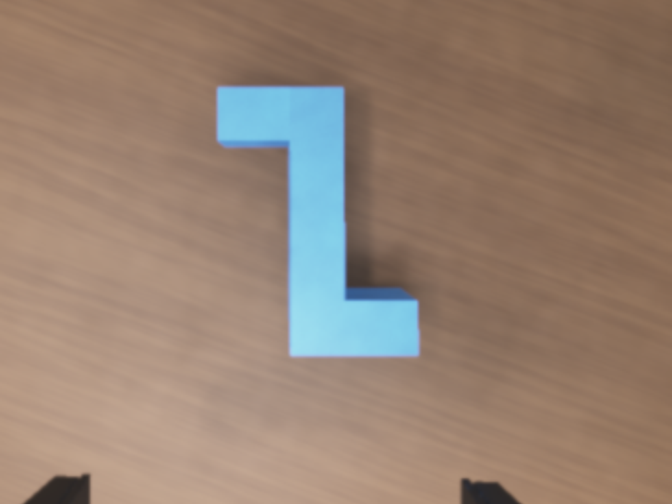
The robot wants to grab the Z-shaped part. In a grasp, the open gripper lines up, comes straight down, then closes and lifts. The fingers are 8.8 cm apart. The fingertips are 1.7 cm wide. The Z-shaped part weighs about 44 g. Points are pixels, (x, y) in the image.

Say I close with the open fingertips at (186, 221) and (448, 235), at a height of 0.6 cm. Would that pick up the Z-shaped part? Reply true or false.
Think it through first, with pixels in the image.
Way in: clear.
The fingers overlap it by 1.7 cm from their tips.
Width at the pads: 1.6 cm
Once gripped, the pads press on it head-on.
Weight: about 44 g
Center of mass: (314, 218), 0.3 cm horizontally from the middle of where it's gripped
The pads can hold that.
Answer: true
